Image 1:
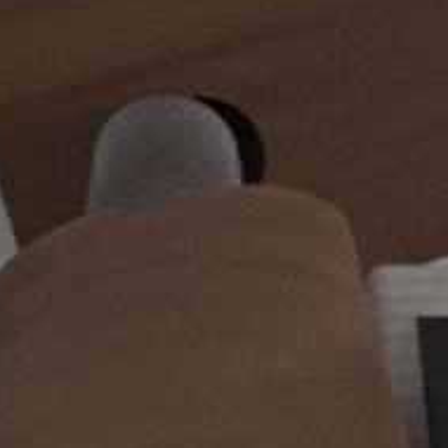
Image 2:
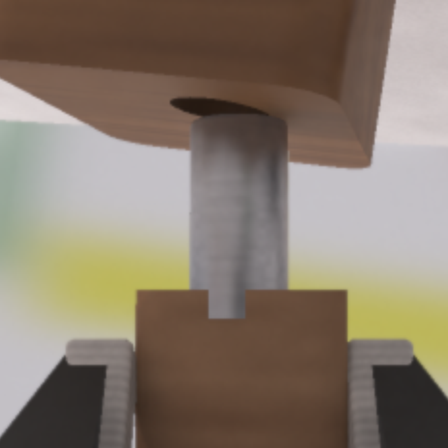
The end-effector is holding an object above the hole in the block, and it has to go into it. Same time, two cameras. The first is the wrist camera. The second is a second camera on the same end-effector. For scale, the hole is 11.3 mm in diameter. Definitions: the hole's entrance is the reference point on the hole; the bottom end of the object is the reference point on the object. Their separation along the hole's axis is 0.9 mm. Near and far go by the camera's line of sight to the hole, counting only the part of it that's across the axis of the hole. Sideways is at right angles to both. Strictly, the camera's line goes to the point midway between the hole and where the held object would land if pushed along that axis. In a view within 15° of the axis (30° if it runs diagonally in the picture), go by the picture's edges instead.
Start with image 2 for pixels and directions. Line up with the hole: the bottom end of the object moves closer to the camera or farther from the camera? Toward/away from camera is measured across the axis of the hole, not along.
Closer
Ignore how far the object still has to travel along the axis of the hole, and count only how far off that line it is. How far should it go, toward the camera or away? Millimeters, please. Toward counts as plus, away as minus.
+0.8 mm
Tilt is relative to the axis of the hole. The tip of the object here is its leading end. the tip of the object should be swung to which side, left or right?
right
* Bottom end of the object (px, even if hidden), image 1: [165, 161]
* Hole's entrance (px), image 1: [192, 166]
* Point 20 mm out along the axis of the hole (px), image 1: [245, 279]
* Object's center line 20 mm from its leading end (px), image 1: [165, 279]
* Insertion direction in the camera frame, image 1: [-0.15, -0.33, 0.93]
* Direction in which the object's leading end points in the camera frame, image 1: [0.00, -0.34, 0.94]
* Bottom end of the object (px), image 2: [239, 123]
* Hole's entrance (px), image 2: [220, 110]
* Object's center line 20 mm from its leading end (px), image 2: [239, 303]
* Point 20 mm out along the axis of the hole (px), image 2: [192, 290]
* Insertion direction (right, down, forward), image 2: [0.15, -0.99, 0.03]
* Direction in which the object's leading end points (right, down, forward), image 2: [0.00, -1.00, 0.04]
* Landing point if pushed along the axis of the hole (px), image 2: [240, 115]
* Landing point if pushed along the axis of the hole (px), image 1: [163, 157]
